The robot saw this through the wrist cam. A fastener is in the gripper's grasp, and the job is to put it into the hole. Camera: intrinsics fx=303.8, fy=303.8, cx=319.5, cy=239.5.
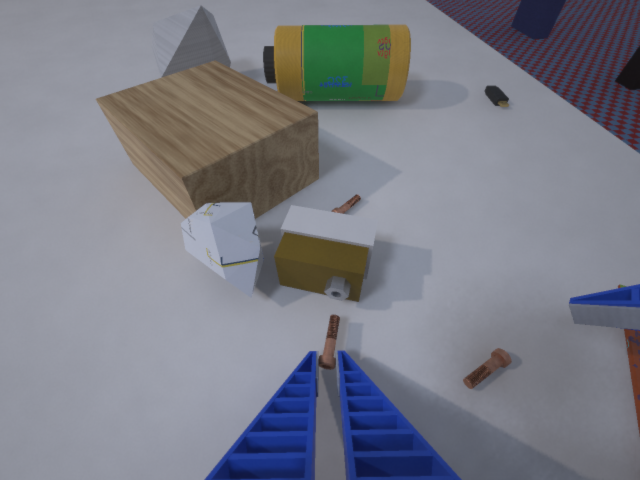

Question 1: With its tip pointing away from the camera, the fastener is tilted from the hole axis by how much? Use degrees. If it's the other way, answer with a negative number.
0.6

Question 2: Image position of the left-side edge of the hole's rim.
(330, 292)

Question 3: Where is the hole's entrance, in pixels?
(336, 294)

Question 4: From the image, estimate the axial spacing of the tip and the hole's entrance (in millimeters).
7.8

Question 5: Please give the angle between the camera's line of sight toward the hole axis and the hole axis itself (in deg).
60.5

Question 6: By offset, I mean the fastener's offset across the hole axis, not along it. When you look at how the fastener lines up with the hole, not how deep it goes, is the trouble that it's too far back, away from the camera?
Yes

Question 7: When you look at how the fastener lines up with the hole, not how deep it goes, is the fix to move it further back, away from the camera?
No

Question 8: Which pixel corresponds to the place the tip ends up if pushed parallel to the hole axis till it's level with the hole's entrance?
(338, 302)

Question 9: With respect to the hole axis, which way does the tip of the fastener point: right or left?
left

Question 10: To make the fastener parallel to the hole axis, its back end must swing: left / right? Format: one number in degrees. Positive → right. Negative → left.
-2.9

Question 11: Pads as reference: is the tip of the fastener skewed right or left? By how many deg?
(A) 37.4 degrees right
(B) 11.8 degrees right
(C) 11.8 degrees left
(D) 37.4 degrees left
B

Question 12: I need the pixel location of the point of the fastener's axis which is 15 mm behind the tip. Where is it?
(329, 347)

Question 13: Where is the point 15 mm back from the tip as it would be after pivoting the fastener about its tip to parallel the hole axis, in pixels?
(328, 346)

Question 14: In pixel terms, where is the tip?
(335, 316)

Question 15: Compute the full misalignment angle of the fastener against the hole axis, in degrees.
3.0
